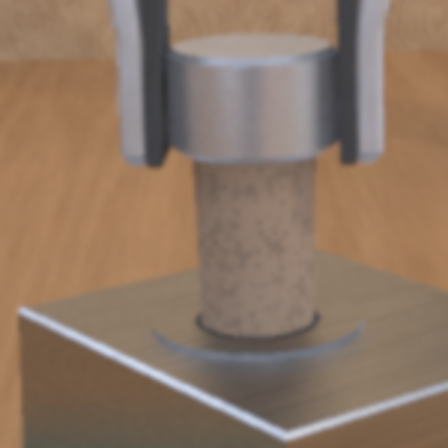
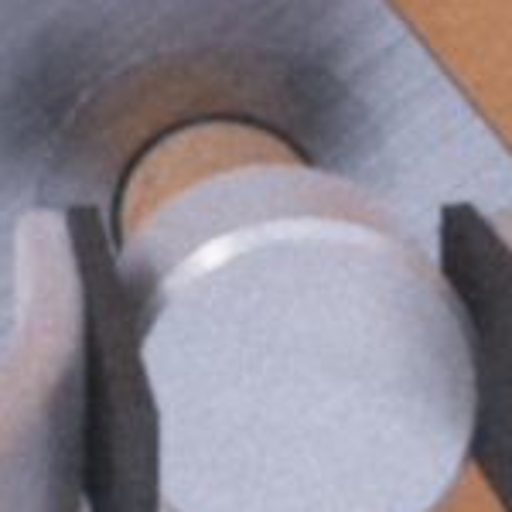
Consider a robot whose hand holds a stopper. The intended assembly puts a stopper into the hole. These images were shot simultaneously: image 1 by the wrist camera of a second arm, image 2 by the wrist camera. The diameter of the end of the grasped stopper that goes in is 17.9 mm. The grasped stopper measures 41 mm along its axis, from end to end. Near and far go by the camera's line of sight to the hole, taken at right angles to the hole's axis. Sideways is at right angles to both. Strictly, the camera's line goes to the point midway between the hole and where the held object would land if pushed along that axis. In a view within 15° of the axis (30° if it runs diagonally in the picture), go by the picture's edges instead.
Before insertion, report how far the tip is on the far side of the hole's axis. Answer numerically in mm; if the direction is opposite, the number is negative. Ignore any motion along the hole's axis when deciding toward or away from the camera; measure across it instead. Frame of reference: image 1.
-0.1

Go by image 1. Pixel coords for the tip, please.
(257, 318)

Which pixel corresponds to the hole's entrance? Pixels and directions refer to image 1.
(257, 319)

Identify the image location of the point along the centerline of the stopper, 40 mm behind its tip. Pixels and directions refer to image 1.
(251, 52)

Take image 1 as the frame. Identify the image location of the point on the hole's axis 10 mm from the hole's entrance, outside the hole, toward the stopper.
(256, 253)

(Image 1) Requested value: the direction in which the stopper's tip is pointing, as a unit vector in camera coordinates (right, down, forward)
[0.02, 0.99, 0.11]

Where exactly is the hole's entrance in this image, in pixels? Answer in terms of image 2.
(219, 218)

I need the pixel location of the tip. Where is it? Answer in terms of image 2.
(219, 217)

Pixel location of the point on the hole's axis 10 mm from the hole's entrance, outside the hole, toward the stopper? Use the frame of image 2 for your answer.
(236, 255)

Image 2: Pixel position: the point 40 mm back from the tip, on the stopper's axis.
(301, 395)

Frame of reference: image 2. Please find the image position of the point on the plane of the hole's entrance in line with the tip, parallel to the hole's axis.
(219, 217)

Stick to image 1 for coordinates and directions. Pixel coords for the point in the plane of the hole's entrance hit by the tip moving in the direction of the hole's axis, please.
(257, 319)
